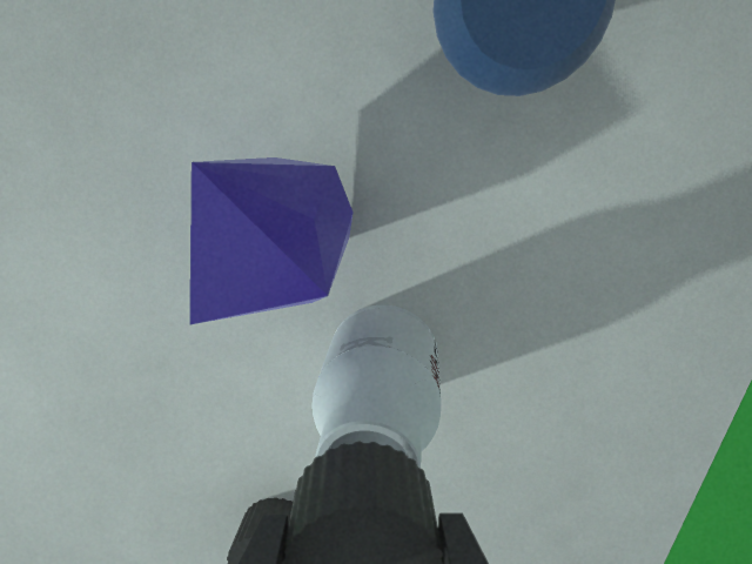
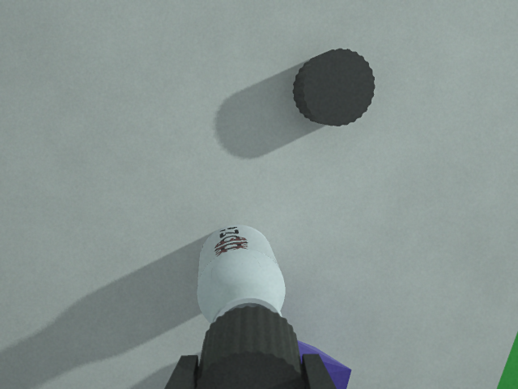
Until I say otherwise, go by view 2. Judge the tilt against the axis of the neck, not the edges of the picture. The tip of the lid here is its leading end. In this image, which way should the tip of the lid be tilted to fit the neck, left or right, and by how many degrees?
Left, 7 degrees
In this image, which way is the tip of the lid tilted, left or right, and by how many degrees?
Right, 7 degrees
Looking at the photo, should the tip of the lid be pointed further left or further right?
It should be pointed further left.
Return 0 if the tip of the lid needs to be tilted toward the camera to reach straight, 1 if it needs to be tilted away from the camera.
1
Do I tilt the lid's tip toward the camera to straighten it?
No.
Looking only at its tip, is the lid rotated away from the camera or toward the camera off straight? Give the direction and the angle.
Toward the camera, 2°
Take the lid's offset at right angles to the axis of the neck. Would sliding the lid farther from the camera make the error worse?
No
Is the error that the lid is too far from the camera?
No
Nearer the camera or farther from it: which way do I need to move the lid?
Farther from it.
